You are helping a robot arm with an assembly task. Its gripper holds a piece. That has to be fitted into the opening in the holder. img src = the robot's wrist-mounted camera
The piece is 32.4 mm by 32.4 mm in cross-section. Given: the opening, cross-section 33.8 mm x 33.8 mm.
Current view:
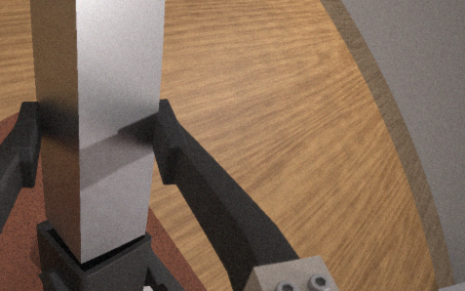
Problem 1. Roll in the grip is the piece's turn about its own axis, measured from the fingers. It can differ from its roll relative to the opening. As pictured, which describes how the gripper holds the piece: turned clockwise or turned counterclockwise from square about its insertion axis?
It's held turned counterclockwise from square.
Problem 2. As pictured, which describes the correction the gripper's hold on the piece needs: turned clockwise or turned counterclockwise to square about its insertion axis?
It needs to be turned clockwise.
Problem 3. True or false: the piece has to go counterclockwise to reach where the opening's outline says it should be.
True.
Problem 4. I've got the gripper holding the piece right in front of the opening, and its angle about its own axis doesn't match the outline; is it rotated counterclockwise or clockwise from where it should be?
It's rotated 5° clockwise from where it should be.
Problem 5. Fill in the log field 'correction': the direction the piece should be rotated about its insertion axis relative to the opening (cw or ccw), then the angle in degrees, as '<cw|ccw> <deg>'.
ccw 5
